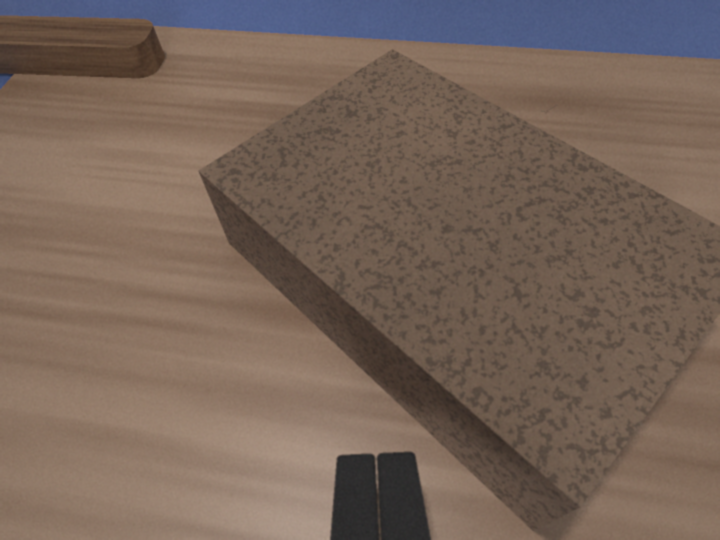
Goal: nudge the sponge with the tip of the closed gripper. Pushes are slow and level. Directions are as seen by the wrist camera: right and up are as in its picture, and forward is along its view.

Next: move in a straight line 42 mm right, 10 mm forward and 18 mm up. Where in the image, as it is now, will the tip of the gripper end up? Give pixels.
(595, 360)

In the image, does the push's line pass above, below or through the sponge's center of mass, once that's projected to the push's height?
Below it

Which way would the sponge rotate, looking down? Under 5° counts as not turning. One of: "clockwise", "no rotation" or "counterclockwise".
counterclockwise

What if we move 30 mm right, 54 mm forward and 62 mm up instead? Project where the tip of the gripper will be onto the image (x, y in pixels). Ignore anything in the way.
(476, 172)

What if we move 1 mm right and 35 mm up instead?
(381, 268)

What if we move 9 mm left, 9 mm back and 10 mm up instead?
(322, 434)

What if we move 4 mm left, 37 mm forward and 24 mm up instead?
(356, 317)
